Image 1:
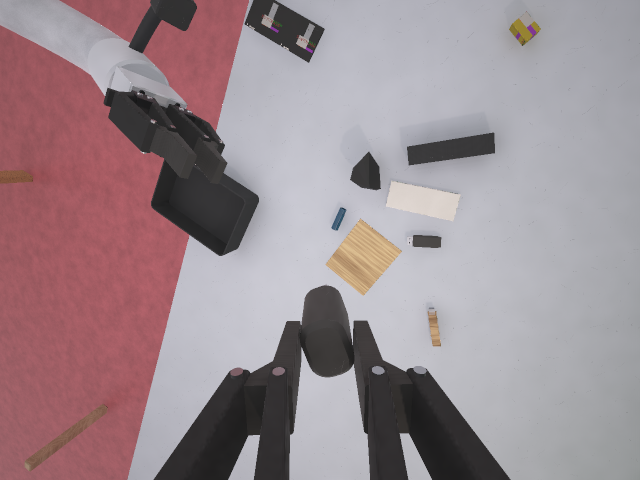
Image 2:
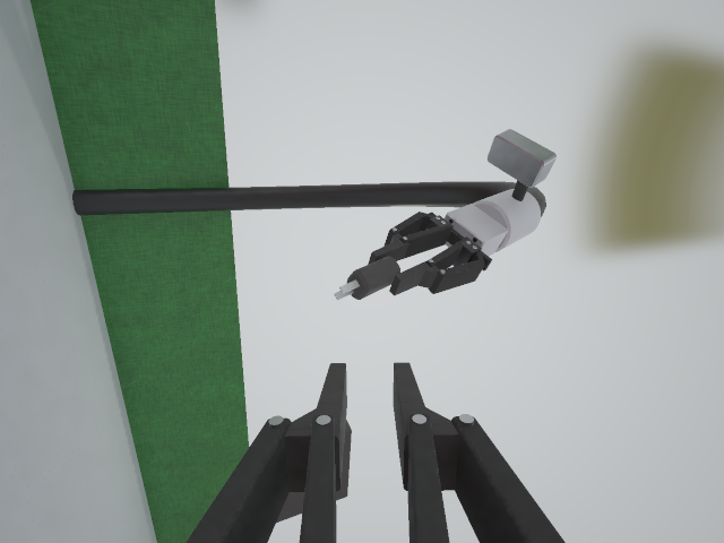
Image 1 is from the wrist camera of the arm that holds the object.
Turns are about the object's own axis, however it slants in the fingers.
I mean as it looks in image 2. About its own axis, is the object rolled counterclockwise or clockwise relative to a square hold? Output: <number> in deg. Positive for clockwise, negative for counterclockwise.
19
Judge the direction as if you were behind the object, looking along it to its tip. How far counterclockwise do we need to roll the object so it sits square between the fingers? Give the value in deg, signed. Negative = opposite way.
-19
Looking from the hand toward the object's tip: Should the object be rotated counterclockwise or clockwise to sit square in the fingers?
clockwise
